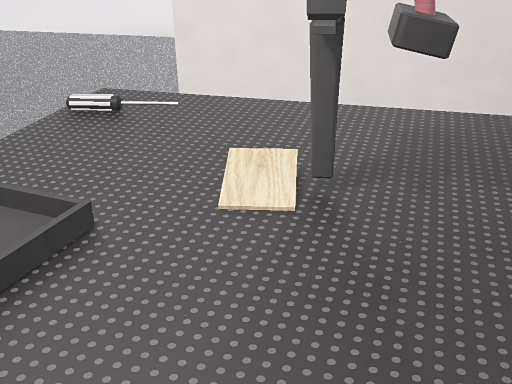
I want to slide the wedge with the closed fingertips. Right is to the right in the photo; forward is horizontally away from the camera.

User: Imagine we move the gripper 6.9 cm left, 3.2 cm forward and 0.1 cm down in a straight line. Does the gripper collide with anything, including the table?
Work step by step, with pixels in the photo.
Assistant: Path of the gripper's tip: (322, 174) to (237, 162)
Height above the table: 1.1 cm to 1.0 cm
After 1.3 cm, a finger hits the wedge at (295, 172).
Answer: Yes
